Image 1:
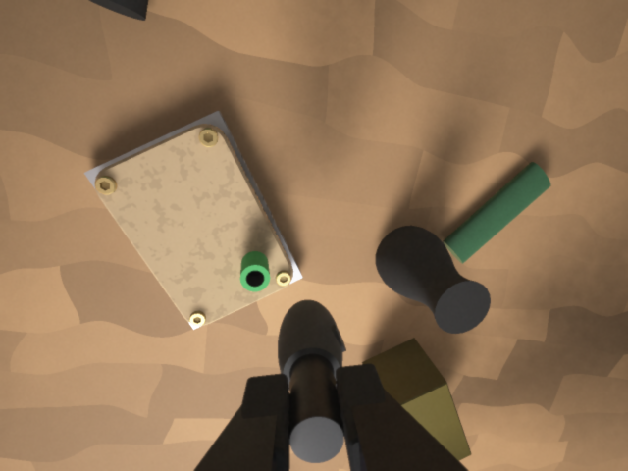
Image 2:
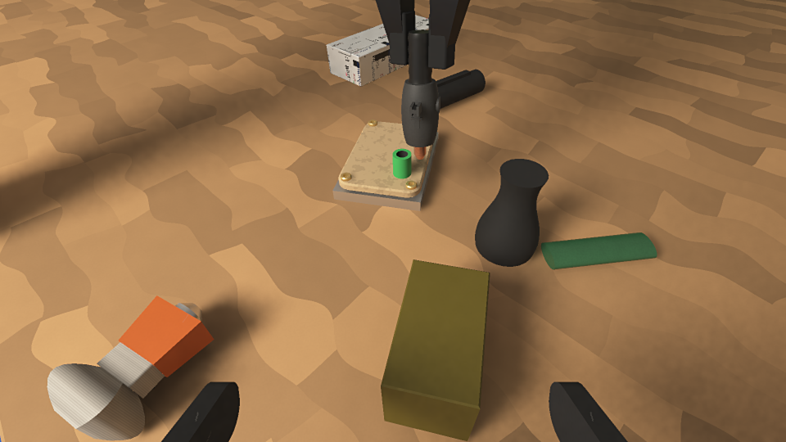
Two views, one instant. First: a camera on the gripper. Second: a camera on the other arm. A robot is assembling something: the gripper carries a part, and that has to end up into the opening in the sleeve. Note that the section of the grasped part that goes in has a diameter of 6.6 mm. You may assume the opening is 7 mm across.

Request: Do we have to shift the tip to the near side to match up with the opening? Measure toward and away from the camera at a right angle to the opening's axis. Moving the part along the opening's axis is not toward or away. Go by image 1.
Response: yes
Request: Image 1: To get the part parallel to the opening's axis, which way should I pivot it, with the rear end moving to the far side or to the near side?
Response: far side
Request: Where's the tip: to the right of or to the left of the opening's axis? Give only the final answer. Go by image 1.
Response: right
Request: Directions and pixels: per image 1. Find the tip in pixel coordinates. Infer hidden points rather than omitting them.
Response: (306, 308)
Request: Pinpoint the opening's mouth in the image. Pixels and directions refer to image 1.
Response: (255, 278)
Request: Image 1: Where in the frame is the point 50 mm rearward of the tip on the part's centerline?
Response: (313, 400)
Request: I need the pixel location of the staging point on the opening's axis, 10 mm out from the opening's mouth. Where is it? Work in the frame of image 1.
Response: (255, 291)
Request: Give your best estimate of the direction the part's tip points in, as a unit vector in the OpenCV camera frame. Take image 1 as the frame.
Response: [-0.05, -0.21, 0.98]
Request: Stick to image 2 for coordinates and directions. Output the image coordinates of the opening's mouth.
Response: (402, 154)
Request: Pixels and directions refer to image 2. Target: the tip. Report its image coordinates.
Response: (420, 158)
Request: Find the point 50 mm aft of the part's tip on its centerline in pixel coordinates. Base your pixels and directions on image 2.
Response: (420, 58)
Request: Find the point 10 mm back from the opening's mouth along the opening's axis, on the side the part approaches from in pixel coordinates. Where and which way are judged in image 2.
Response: (401, 139)
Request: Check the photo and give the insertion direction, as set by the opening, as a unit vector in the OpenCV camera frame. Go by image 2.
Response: [0.02, 0.71, 0.71]
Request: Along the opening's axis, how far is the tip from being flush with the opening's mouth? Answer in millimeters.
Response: 9.7 mm
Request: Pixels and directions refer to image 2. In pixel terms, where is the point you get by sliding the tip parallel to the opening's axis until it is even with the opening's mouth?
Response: (419, 172)
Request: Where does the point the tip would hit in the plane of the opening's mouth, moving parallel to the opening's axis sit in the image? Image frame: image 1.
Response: (303, 295)
